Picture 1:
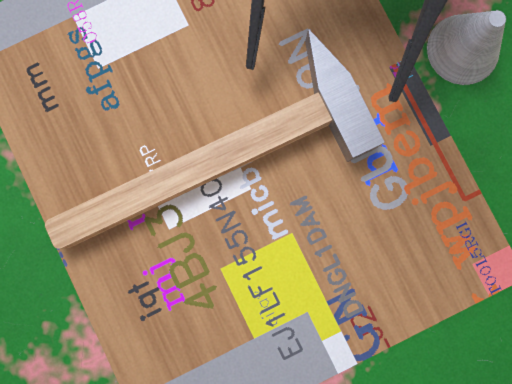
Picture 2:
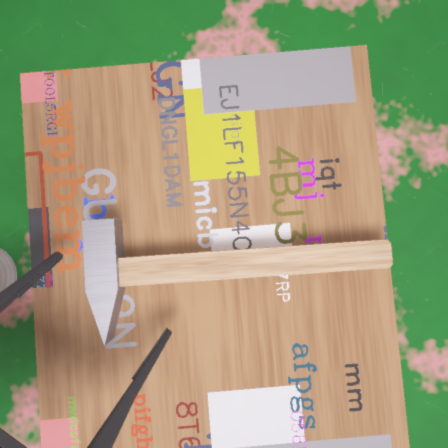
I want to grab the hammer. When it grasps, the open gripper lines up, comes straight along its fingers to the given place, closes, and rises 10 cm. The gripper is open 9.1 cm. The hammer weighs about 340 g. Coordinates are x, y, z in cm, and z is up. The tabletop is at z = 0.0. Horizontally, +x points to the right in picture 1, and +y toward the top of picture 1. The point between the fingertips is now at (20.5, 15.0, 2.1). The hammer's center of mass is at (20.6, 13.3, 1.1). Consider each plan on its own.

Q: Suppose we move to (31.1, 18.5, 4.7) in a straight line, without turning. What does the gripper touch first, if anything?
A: The cone

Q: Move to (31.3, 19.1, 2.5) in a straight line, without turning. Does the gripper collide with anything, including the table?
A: Yes

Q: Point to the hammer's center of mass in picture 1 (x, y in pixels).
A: (322, 113)

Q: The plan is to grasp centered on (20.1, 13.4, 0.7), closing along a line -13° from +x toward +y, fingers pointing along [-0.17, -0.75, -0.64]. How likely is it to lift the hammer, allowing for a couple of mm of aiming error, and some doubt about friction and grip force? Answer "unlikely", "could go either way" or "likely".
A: likely
